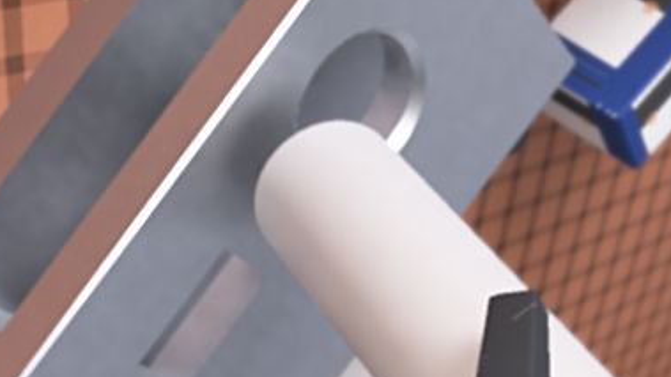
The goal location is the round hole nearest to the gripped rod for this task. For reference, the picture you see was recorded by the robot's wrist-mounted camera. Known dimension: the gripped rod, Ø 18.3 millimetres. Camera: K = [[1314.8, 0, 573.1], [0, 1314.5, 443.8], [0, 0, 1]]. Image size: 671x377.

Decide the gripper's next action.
Swing the gripped rod's back end 7 deg toward the top of the picture and 15 deg away from the viewer, pivoting on its tip. Move the gripped rod 10.4 mm toward the top of the picture and 3.6 mm away from the viewer. Then slide it straight in.
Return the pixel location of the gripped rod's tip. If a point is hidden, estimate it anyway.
[321, 184]
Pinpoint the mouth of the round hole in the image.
[362, 108]
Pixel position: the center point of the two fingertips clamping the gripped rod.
[551, 357]
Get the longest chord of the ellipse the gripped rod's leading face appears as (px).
119 px
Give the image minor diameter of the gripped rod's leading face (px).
98 px
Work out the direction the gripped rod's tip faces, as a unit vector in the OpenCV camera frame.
[-0.52, -0.59, 0.61]
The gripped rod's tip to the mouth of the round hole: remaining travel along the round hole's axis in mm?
4.3 mm
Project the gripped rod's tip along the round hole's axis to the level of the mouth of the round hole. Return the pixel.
[298, 167]
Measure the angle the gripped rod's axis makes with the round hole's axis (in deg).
16 deg
